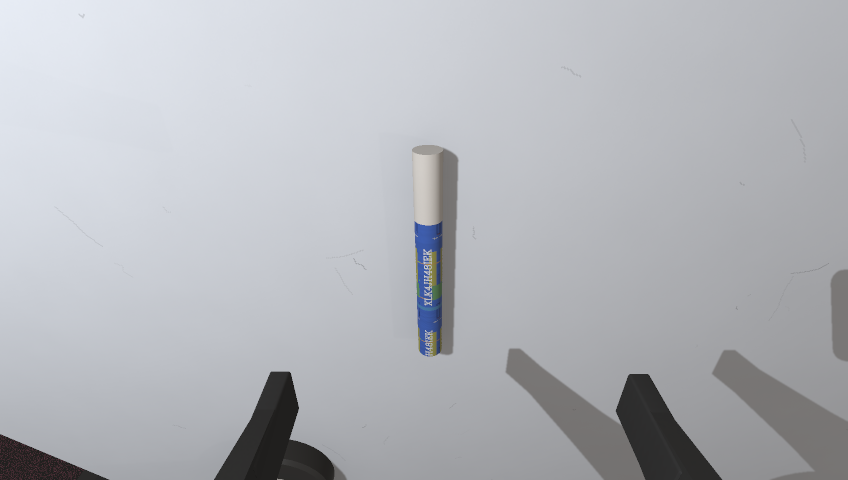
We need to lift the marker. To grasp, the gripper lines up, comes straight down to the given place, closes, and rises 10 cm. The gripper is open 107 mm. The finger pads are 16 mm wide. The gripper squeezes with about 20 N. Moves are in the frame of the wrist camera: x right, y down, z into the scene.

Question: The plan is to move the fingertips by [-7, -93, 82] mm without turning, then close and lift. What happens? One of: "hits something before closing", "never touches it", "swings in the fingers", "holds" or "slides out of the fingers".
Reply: holds

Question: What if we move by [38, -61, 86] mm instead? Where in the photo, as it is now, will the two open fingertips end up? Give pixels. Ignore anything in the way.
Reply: [415, 218] and [616, 218]

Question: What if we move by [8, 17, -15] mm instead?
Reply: [305, 466] and [672, 469]

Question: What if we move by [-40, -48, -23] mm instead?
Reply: [122, 245] and [512, 247]
